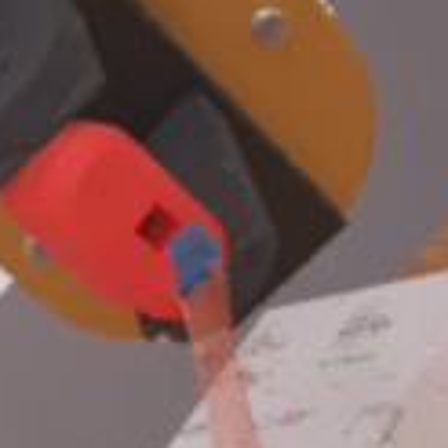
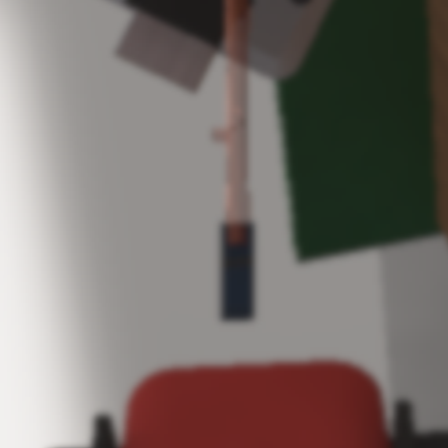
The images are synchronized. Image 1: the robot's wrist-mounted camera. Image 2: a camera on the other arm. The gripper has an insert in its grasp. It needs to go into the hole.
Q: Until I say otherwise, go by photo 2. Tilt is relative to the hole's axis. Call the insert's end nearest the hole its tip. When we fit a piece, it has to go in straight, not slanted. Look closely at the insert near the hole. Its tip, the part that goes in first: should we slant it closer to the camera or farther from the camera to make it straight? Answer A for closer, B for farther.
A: A
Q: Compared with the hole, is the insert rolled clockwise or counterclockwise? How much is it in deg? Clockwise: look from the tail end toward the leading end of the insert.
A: 1.7° counterclockwise
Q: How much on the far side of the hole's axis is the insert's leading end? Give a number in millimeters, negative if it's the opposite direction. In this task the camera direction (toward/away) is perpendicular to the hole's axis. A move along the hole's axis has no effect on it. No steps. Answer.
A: -1.7
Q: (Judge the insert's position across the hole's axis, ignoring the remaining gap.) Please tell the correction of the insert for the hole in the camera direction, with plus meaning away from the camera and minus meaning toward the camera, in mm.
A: +1.7 mm
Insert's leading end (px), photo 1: (192, 240)
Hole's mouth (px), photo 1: (158, 228)
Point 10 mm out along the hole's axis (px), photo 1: (200, 238)
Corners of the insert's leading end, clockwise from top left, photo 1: (167, 240), (193, 217), (218, 240), (192, 262)
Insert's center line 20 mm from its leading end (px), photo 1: (215, 349)
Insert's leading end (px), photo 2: (237, 313)
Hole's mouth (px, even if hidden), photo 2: (265, 409)
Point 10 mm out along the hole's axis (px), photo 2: (264, 350)
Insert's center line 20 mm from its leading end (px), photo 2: (237, 155)
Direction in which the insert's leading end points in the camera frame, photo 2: [0.03, 0.81, -0.59]
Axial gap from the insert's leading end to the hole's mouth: 14.3 mm
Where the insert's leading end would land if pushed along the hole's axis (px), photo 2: (237, 395)
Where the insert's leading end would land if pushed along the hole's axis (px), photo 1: (131, 226)
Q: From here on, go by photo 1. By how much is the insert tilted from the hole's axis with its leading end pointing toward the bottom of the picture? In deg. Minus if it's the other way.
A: -28.7
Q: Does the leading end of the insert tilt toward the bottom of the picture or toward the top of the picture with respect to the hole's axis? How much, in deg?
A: 28.7° up
